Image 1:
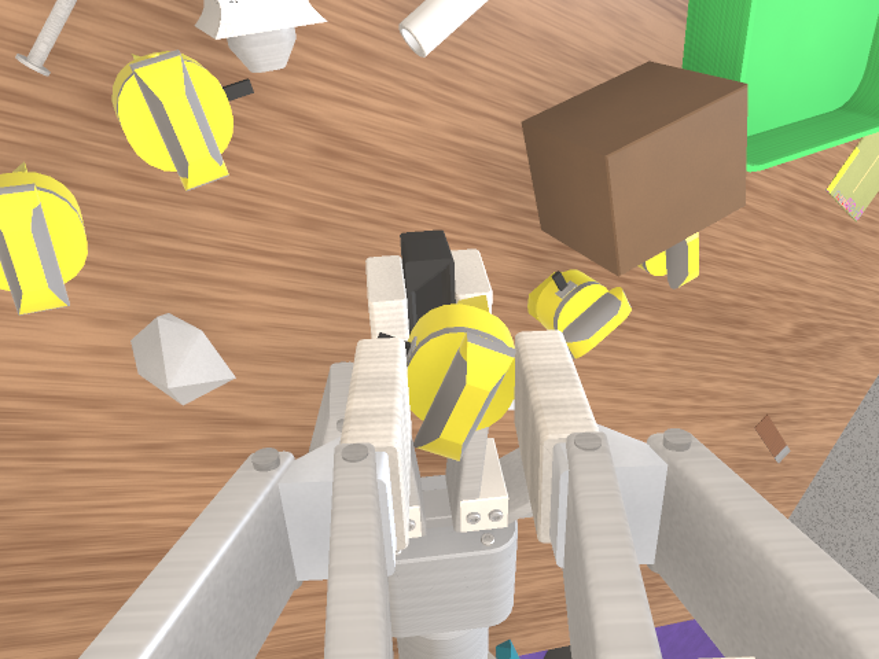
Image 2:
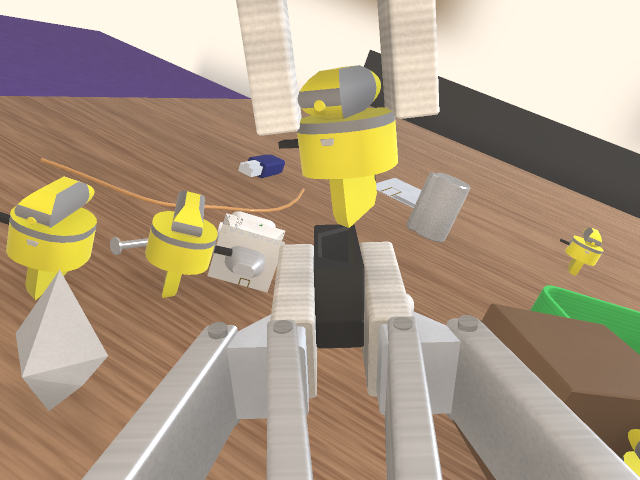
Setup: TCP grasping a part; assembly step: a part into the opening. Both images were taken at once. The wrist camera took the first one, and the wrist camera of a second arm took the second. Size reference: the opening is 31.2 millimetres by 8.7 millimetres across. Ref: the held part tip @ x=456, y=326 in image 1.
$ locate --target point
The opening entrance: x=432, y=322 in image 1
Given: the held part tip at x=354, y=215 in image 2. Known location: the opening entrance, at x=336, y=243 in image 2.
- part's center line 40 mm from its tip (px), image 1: x=463, y=411
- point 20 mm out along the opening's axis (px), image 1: x=440, y=358
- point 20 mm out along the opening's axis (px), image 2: x=335, y=176
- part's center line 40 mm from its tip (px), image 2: x=340, y=72
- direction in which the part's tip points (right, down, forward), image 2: [0.12, 0.93, 0.34]
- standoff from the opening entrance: 7.8 mm
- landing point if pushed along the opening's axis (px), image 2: x=354, y=240
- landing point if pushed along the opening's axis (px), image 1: x=452, y=313
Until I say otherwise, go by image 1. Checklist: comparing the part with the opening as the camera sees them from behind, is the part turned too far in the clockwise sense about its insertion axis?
Yes
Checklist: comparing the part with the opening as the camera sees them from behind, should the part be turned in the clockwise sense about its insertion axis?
No
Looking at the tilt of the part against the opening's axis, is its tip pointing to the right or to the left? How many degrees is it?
right, 5°
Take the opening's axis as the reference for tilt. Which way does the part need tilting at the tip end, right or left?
Left
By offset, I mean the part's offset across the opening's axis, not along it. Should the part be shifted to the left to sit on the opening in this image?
Yes
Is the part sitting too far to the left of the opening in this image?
No
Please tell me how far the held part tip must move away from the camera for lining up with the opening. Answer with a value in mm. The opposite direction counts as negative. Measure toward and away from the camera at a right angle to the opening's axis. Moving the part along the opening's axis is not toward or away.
1.3
